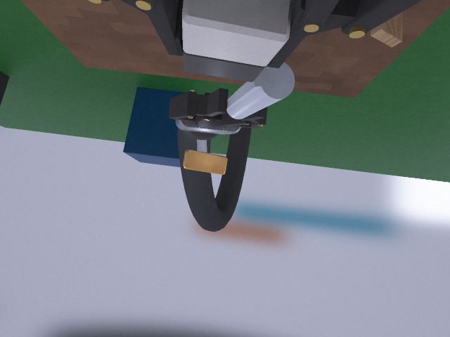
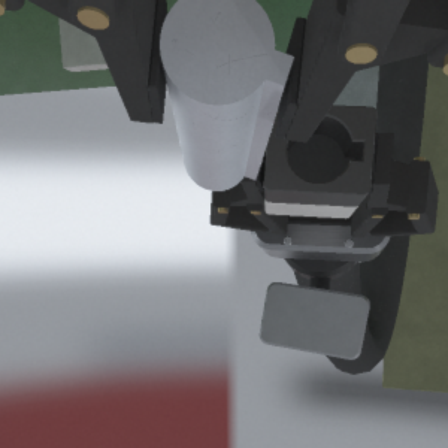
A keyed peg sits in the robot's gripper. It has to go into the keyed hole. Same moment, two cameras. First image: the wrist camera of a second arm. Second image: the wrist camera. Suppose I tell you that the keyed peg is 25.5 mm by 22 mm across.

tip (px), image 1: (277, 79)
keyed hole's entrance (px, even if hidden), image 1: (222, 48)
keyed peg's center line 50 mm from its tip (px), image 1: (248, 99)
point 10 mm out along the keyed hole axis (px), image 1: (219, 56)
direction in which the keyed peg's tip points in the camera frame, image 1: [0.27, 0.03, -0.96]
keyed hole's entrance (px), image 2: (319, 148)
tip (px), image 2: (216, 157)
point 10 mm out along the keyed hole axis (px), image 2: (322, 139)
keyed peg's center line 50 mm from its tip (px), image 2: (217, 97)
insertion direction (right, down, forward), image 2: [0.08, -0.07, 0.99]
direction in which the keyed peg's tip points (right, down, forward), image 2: [-0.02, -0.08, 1.00]
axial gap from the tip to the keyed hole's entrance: 10.4 mm
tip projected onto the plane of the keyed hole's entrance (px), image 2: (219, 166)
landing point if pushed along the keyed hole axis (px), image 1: (284, 73)

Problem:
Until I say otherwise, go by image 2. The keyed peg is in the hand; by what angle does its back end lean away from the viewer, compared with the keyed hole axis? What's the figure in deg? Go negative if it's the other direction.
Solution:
-1

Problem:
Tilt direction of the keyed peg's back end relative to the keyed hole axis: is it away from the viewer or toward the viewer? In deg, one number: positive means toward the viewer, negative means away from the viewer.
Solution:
+1

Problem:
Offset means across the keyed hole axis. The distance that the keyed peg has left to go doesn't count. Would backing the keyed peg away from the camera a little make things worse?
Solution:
No

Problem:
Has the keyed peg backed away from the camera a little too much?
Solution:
No

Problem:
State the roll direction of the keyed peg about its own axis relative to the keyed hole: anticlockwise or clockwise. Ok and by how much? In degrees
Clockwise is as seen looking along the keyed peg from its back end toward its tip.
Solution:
clockwise, 15°

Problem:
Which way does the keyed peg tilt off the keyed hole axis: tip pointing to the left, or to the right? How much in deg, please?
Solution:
left, 6°

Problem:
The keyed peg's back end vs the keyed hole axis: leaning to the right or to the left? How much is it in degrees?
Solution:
right, 6°

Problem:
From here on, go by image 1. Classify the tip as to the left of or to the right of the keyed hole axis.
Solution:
right
